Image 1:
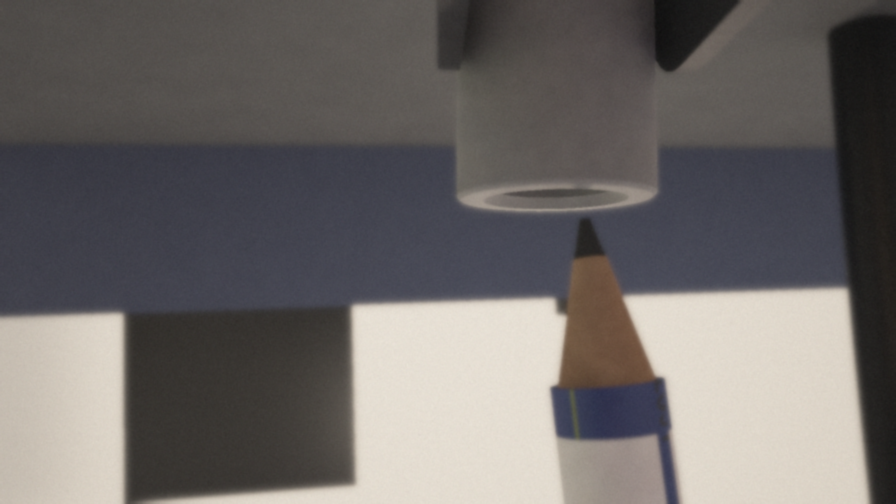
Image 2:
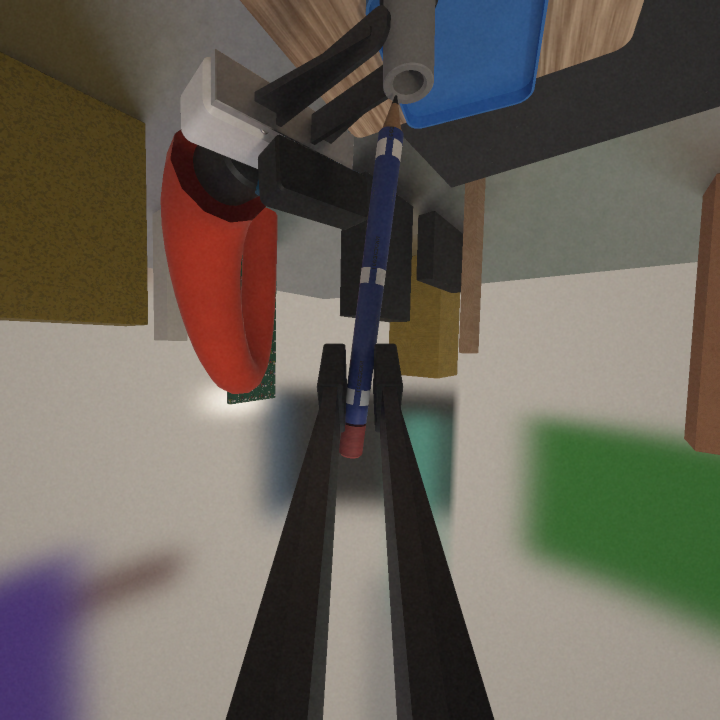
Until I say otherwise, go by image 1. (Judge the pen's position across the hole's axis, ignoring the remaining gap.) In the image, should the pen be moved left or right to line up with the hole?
Left
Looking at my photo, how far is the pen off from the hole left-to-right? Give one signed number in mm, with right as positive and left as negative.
+2.9 mm
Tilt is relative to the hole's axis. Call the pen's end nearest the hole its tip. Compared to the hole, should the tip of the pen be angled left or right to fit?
Right.
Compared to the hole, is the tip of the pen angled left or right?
Left.
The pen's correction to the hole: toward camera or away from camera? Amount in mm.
Away from camera, 4.1 mm.
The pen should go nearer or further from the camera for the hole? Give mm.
Further, 4.1 mm.
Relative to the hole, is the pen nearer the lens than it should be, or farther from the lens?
Nearer
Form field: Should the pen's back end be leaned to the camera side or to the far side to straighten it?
The back end should be leaned 3° to the far side.
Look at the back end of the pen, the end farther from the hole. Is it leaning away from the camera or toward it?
Toward it
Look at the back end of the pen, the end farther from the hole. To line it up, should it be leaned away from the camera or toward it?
Away
